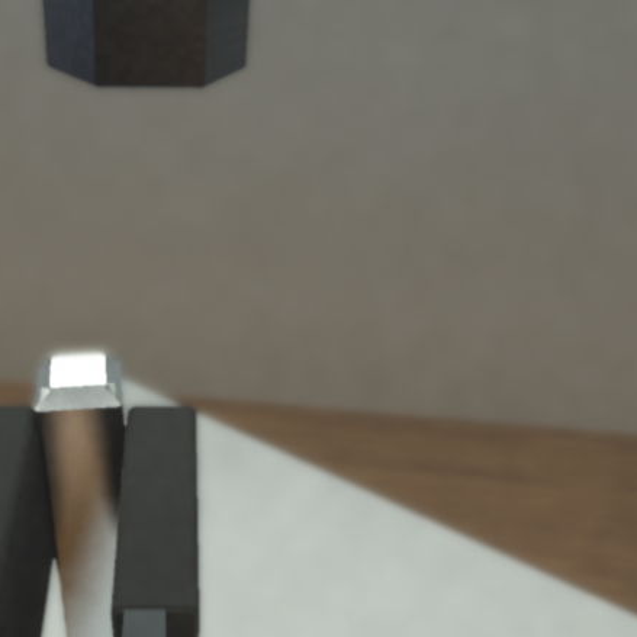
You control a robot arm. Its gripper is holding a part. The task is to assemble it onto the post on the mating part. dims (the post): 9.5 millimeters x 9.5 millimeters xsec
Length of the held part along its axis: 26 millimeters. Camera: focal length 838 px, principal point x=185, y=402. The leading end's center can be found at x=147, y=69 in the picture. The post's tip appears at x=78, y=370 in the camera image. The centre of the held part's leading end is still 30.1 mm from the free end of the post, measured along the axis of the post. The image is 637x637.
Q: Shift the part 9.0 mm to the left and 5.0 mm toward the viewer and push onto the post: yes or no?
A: No. Roll the part 31° anticlockwise, as seen from its tail end. Then make that move, and slide it straight on.
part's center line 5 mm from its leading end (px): x=147, y=11
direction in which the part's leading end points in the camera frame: [-0.02, 0.84, 0.55]
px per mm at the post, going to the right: 9.2
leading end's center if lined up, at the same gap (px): x=50, y=85
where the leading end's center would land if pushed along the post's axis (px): x=156, y=343
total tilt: 2°
